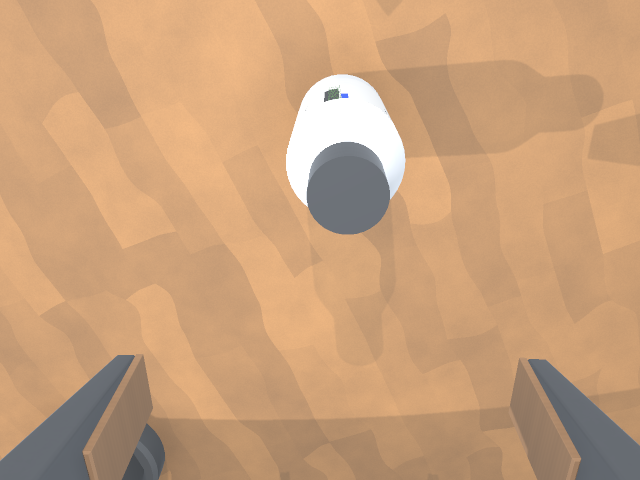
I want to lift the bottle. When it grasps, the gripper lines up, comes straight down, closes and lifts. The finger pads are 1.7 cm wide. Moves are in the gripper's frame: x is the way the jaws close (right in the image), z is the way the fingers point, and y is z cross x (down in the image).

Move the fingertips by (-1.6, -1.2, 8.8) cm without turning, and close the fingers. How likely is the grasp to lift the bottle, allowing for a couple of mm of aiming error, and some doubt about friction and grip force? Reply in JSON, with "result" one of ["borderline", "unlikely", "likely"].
{"result": "borderline"}
